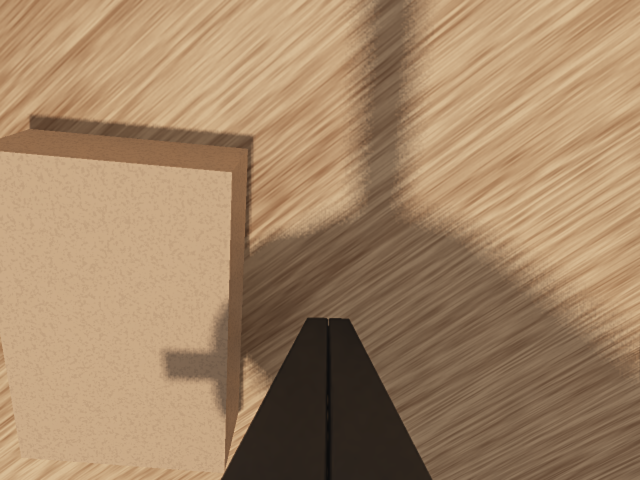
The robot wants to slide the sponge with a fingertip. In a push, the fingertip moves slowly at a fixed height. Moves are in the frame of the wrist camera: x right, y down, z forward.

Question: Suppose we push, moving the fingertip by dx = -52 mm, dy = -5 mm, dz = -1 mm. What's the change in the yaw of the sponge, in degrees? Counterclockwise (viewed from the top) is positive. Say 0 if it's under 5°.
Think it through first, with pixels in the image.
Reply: The push goes from (327, 328) to (151, 312).
In the image, it goes mostly left.
The center of mass is at (131, 308). Projected to the push's height, it's at (127, 312).
The push's line passes through the center of mass.
Pushing left, through the center of mass, slides it with almost no turn.
Answer: 0

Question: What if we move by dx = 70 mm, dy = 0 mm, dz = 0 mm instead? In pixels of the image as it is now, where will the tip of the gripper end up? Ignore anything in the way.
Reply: (564, 328)

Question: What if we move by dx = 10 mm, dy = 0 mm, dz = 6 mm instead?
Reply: (360, 324)

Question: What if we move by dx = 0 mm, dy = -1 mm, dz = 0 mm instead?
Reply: (327, 325)
